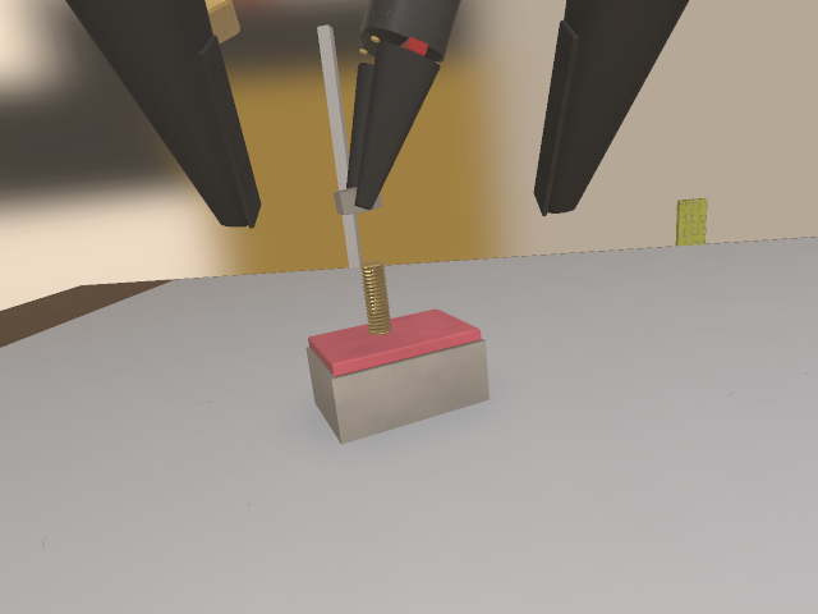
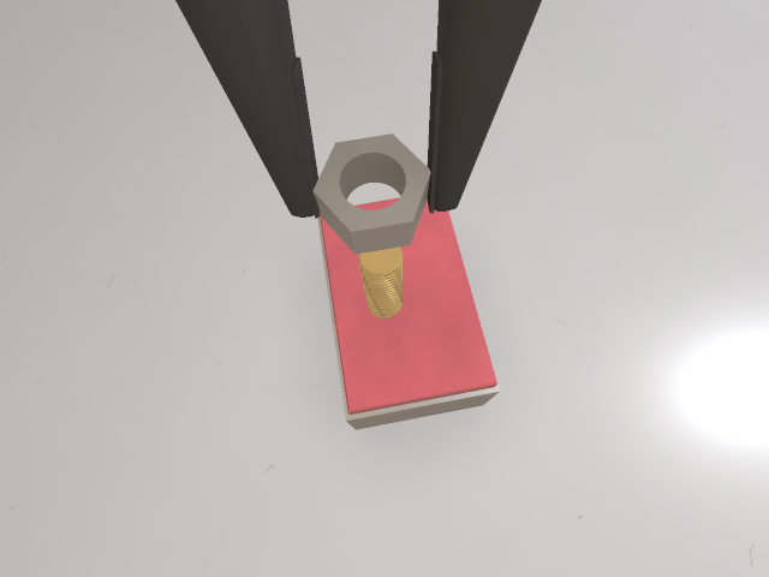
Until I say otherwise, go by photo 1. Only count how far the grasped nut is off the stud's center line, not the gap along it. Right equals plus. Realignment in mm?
4 mm
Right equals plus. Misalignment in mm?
-4 mm
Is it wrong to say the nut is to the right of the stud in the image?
Yes
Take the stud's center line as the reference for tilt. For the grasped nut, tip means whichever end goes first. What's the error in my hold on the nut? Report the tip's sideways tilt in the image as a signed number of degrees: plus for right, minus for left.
4°
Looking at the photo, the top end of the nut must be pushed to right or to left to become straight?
right
